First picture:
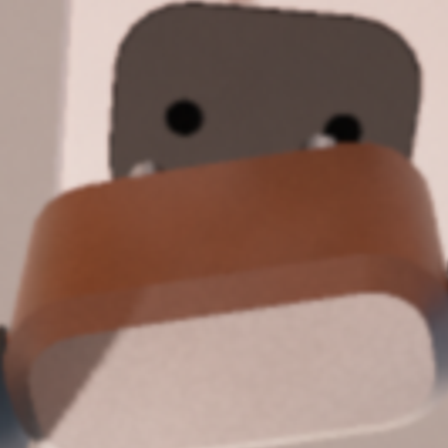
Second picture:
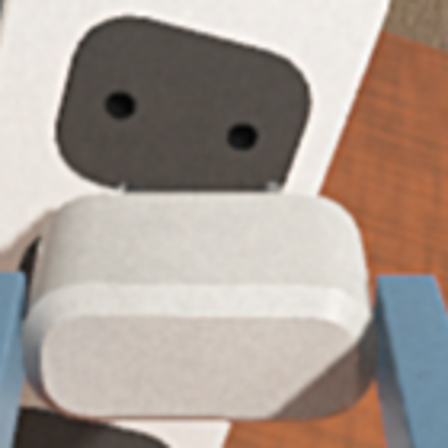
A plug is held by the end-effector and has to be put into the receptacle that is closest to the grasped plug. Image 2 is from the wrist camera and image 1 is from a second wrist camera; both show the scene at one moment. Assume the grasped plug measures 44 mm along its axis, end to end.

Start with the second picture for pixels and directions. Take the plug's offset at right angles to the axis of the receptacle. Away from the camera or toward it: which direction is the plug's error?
Away from the camera.
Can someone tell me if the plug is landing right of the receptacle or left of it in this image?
It's landing right of it.
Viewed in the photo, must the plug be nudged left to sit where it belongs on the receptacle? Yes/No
Yes
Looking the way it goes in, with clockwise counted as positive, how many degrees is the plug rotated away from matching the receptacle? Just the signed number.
-15
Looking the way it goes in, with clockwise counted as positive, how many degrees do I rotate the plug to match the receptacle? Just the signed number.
+15
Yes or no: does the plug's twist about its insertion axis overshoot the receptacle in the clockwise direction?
No
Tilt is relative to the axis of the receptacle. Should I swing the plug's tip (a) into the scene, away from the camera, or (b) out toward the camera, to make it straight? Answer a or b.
b
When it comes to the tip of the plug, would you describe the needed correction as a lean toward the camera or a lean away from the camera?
Toward
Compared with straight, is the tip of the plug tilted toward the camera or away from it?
The tip is tilted 3° away from the camera.
